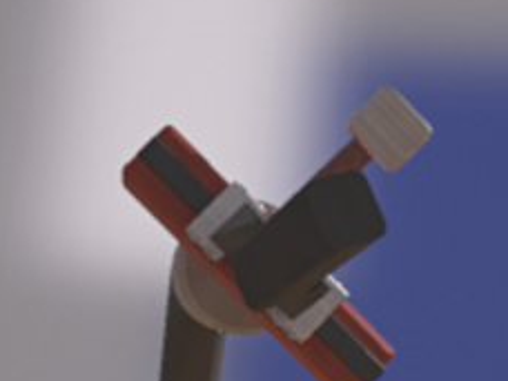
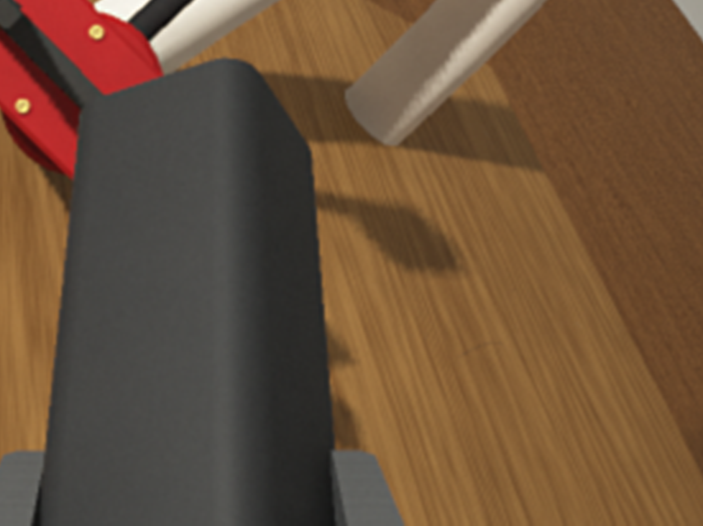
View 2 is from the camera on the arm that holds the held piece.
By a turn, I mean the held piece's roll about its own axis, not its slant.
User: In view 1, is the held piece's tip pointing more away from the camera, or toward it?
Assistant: toward
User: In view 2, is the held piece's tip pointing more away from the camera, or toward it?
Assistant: away
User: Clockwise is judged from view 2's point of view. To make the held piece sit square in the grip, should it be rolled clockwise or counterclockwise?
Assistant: clockwise
